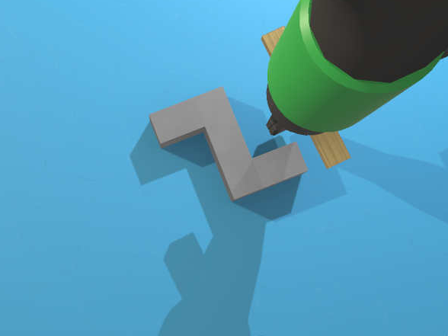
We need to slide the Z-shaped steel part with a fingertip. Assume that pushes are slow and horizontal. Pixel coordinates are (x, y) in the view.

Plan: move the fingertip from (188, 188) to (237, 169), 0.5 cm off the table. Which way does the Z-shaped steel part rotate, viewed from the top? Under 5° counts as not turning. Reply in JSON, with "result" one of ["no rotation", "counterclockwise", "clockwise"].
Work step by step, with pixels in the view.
In the view, it goes mostly right.
The center of mass is at (226, 144).
The push's line passes below the center of mass.
Pushing right, below the center of mass, turns it counterclockwise.
Answer: {"result": "counterclockwise"}
